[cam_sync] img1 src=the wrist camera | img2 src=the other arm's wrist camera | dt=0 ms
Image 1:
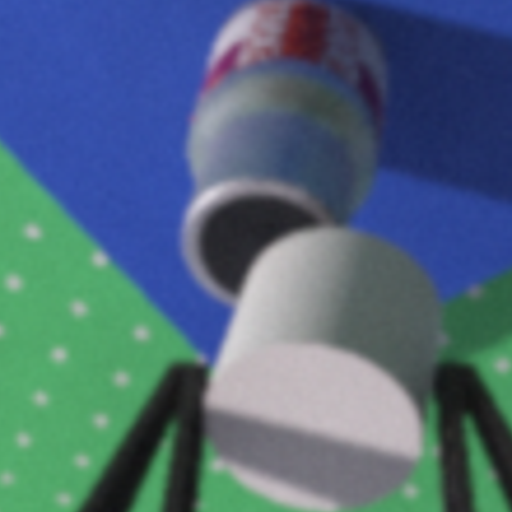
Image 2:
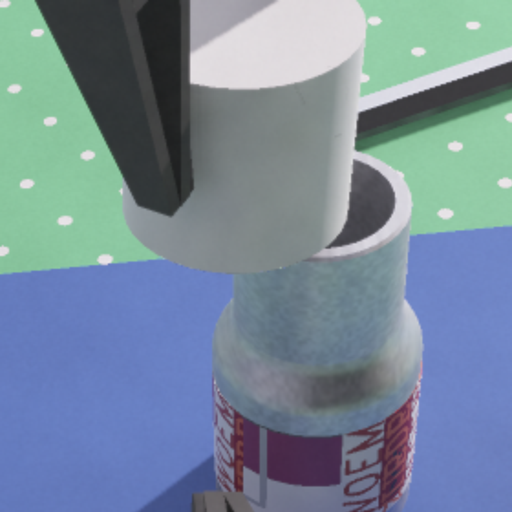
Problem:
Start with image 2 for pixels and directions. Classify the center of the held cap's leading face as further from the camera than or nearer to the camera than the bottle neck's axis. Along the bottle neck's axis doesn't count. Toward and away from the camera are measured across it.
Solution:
nearer

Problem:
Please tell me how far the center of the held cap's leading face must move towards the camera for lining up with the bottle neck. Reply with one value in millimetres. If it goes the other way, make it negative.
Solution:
-6

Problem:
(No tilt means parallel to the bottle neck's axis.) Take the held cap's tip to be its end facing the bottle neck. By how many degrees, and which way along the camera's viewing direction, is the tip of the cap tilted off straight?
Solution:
4° toward the camera

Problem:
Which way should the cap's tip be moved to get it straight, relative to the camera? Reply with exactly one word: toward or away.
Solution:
away

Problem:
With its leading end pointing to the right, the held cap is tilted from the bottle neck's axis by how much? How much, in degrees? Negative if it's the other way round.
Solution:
-3

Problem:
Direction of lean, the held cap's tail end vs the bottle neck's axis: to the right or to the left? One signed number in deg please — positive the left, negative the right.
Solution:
-3
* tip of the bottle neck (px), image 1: (264, 250)
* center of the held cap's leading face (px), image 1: (343, 311)
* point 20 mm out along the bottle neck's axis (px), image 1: (243, 352)
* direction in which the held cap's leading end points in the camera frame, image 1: [0.17, -0.65, 0.74]
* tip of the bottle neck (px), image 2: (321, 200)
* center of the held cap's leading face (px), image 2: (234, 207)
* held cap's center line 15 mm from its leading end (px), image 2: (239, 88)
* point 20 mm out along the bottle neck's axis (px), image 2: (326, 50)
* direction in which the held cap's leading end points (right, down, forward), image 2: [0.06, 0.69, 0.73]
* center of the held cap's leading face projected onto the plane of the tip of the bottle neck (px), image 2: (234, 238)
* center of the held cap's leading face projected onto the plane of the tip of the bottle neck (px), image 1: (346, 290)

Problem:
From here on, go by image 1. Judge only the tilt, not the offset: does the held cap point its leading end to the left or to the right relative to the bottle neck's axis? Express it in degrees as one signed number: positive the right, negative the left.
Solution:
5

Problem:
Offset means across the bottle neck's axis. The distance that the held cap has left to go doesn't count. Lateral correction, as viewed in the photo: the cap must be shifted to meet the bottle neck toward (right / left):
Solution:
Left

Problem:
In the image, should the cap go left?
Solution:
Yes
